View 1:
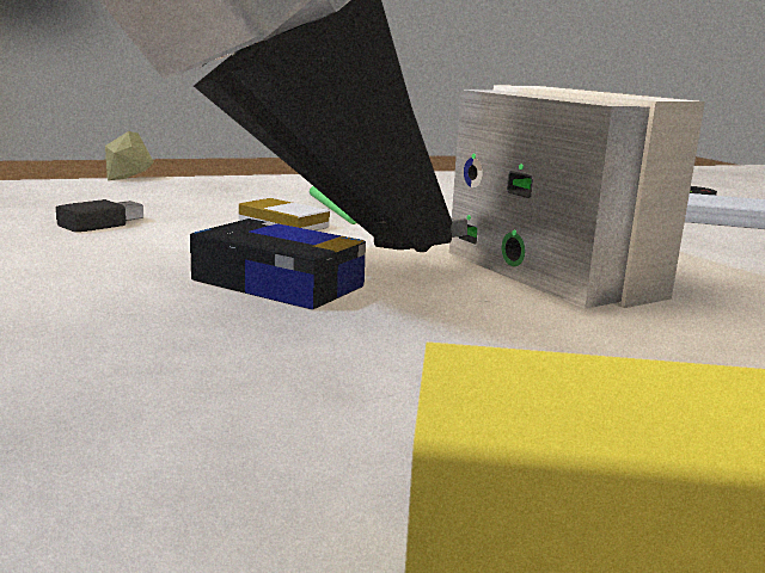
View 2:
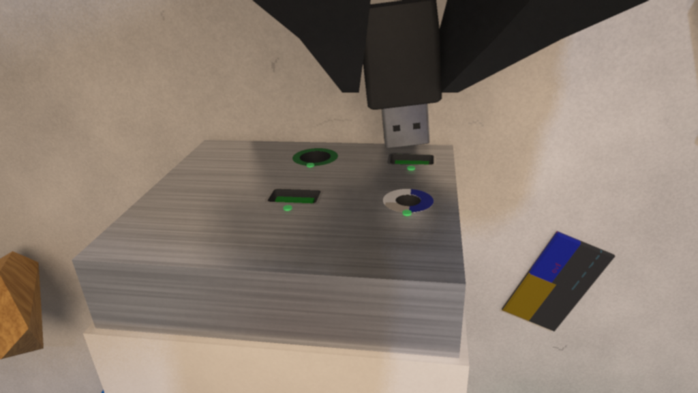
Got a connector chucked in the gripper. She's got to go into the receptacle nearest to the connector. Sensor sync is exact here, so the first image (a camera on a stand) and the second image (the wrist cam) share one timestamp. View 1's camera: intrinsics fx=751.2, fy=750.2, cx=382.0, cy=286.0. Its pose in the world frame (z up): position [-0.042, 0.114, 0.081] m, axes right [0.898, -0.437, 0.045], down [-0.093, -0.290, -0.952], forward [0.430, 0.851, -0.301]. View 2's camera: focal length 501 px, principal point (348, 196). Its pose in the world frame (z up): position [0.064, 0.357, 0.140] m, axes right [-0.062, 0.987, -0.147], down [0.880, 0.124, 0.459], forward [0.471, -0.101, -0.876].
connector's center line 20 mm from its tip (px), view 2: (400, 64)
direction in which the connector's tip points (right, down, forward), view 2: [0.12, 0.89, 0.44]
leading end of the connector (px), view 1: (457, 226)
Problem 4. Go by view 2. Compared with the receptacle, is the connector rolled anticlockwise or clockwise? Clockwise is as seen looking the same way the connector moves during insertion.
anticlockwise
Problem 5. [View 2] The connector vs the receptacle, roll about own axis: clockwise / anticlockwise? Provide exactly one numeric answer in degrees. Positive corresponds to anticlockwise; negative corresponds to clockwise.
9
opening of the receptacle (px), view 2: (412, 159)
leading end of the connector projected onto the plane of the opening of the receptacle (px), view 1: (470, 224)
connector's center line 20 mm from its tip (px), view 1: (417, 231)
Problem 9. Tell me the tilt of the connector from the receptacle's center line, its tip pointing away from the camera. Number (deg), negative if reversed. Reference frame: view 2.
-1
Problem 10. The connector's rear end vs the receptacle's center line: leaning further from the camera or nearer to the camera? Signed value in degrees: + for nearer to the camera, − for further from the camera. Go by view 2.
-1
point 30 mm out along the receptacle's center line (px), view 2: (414, 46)
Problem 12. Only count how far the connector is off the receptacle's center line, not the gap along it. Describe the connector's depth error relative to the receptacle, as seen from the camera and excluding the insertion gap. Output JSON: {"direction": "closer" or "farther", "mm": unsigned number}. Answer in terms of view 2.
{"direction": "closer", "mm": 3.6}
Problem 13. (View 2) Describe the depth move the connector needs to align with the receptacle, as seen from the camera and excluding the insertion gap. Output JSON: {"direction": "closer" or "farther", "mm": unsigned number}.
{"direction": "farther", "mm": 3.6}
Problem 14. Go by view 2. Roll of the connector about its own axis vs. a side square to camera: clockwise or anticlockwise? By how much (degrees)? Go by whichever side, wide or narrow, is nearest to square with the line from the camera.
5 degrees anticlockwise
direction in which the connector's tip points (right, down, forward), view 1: [0.80, -0.15, 0.58]
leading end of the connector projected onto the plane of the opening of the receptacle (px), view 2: (406, 164)
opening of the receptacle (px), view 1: (467, 233)
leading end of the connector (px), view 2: (406, 141)
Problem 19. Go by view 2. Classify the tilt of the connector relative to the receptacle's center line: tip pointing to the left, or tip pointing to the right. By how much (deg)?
5 degrees right
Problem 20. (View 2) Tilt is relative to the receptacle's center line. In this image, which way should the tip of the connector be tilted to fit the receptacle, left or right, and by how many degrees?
Left, 5 degrees
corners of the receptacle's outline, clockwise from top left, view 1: (459, 221), (477, 227), (476, 244), (458, 238)
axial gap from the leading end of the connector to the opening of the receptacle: 6.4 mm
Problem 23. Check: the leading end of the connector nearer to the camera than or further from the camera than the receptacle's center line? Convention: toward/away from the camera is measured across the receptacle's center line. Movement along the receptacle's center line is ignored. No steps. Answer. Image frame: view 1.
nearer
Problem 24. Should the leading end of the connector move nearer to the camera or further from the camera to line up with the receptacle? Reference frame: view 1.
further
